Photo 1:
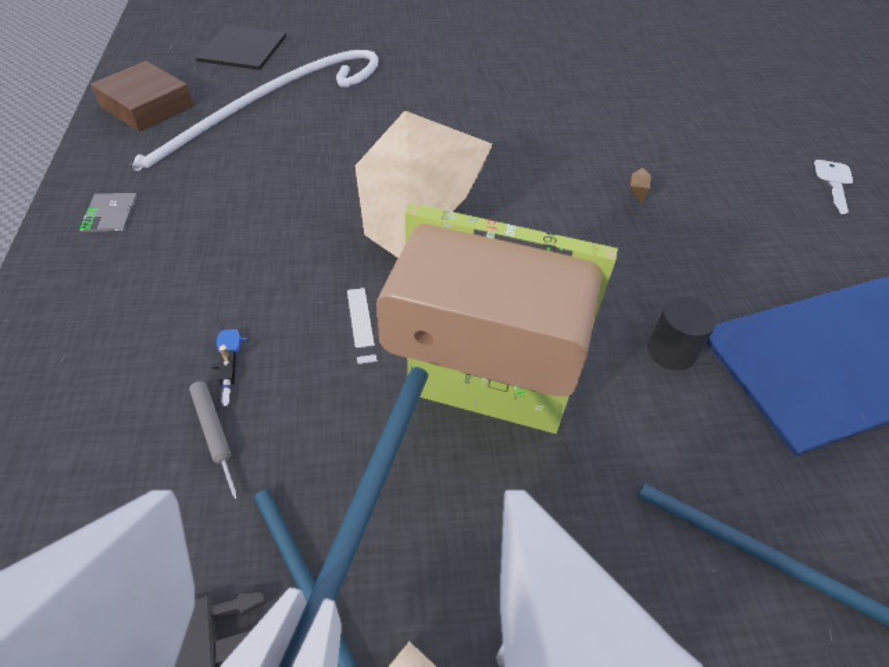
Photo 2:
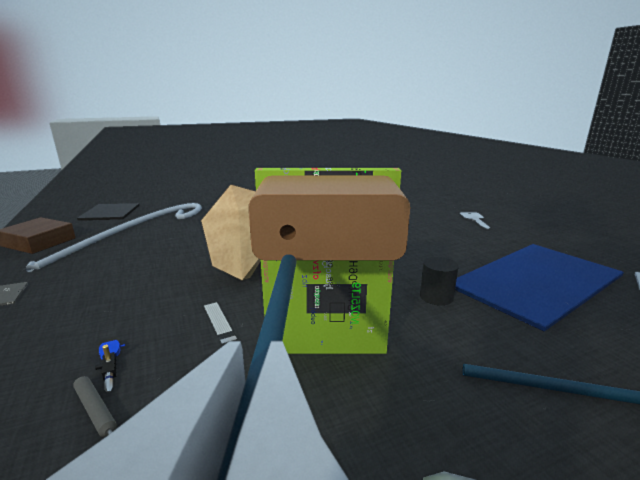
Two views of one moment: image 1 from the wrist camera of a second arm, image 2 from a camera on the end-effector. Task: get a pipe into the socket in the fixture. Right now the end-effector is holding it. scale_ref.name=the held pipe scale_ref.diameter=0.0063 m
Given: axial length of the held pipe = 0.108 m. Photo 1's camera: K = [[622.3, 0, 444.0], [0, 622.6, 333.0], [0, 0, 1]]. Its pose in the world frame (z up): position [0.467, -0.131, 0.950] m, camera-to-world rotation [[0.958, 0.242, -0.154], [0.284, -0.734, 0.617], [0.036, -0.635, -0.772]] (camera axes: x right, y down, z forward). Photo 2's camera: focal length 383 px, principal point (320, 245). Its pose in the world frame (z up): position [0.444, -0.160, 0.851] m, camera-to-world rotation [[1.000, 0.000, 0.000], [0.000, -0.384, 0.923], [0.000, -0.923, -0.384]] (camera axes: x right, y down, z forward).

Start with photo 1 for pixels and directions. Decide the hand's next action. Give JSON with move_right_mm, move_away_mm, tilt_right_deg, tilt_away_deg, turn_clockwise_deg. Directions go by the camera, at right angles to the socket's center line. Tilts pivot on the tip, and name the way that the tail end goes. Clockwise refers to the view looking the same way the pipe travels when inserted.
{"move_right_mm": -2.9, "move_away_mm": -9.8, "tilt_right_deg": 1, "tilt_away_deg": 5, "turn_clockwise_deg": 0}
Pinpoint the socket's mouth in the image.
(424, 338)
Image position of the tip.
(419, 373)
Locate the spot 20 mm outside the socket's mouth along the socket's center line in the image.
(403, 387)
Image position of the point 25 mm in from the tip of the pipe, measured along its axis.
(393, 433)
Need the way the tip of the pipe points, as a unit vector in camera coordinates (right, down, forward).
[0.28, -0.67, 0.68]
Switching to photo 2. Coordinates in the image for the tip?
(288, 261)
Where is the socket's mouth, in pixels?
(287, 232)
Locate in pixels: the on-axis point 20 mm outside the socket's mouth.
(283, 251)
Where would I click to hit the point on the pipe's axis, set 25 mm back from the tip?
(283, 285)
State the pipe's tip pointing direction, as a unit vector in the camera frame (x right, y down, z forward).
[0.00, -0.30, 0.95]
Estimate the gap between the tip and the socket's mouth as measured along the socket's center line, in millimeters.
7
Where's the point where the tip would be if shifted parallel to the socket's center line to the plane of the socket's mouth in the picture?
(290, 254)
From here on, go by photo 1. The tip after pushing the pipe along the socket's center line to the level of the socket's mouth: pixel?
(425, 357)
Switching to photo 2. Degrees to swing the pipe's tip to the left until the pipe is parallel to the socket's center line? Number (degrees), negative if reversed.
1
